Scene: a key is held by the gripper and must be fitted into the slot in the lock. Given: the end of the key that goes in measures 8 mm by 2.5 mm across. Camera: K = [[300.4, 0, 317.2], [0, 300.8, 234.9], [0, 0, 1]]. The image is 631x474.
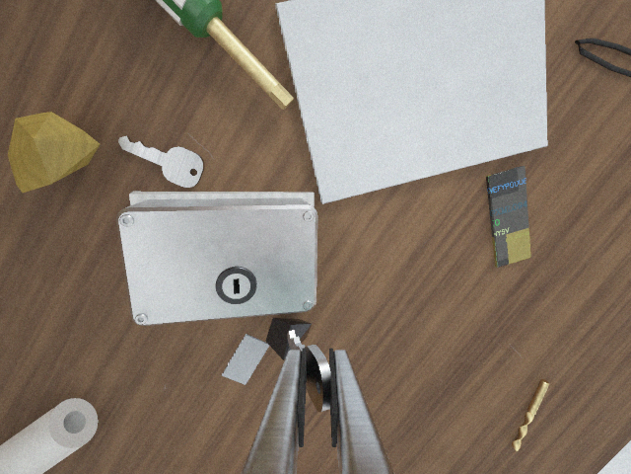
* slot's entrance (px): x=236, y=286
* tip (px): x=289, y=335
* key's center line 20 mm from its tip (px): x=303, y=356
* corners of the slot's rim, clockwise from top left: x=233, y=278, x=239, y=278, x=239, y=293, x=233, y=294
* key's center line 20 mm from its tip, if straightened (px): x=295, y=362
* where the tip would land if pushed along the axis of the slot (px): x=285, y=314
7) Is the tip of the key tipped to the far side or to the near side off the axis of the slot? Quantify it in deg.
6° to the far side
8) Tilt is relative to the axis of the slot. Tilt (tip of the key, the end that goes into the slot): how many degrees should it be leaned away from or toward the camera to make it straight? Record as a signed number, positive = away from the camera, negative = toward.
-6°
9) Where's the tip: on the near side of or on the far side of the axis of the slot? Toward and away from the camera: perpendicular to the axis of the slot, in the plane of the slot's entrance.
far side
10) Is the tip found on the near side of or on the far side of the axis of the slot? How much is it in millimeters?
18.6 mm to the far side
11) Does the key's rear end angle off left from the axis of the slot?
no
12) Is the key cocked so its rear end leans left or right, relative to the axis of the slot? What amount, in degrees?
10° right
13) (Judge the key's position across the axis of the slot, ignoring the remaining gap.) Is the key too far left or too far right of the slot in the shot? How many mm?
Right, 24.5 mm
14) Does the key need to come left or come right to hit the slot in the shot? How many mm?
Left, 24.5 mm
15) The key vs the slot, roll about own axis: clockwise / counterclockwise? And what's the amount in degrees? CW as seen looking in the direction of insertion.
0°
